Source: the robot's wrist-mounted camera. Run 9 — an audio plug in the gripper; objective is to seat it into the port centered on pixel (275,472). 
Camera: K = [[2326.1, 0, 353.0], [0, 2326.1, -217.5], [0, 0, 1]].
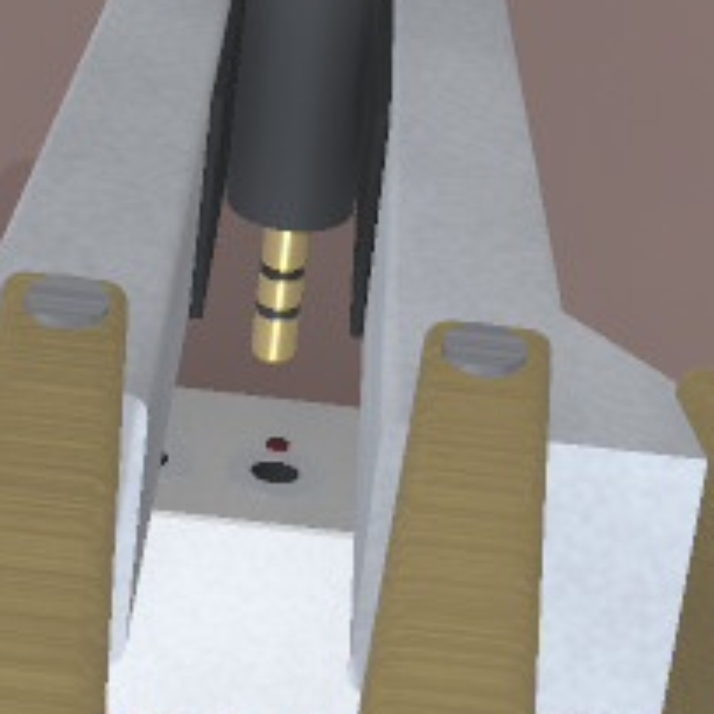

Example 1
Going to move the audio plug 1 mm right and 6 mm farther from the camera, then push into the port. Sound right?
No. Swing the audio plug's back end 8.0 deg farther from the camera, pivoting on its tip. Then make that move, and slide it straight in.
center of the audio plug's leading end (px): [272, 355]
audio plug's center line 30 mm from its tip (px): [311, 14]
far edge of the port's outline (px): [276, 461]
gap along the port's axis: 13 mm
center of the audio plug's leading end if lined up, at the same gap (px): [292, 328]
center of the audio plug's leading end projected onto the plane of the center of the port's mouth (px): [255, 503]
